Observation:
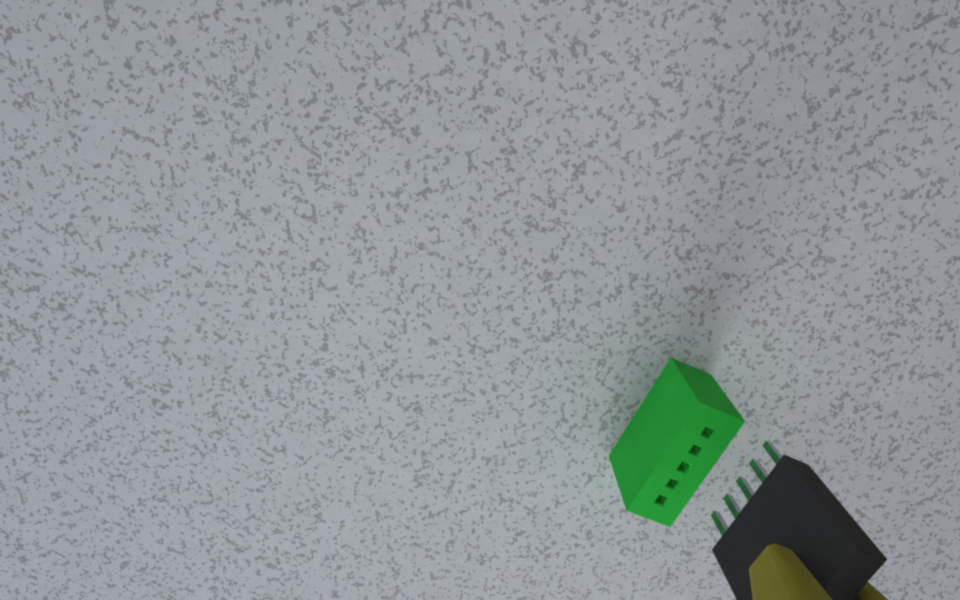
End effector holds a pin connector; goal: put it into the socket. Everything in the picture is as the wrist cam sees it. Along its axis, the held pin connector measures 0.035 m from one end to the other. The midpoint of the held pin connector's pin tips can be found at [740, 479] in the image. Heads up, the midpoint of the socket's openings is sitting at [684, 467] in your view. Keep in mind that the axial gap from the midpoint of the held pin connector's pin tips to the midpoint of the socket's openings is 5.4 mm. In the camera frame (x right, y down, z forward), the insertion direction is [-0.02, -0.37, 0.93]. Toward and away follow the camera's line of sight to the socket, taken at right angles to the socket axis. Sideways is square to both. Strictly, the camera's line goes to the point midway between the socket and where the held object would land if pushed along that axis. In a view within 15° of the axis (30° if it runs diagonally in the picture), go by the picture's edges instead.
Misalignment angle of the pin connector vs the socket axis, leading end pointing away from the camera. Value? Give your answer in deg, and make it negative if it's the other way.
0
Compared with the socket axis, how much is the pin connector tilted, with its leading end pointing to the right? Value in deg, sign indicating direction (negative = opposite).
-1
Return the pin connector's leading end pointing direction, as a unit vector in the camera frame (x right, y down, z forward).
[-0.03, -0.37, 0.93]
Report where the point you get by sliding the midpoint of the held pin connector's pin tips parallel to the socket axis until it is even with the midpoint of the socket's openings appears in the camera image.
[731, 464]
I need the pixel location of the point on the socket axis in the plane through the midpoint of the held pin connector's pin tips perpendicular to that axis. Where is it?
[691, 482]
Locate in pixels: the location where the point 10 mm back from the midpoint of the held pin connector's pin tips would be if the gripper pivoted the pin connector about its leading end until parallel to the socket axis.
[759, 510]
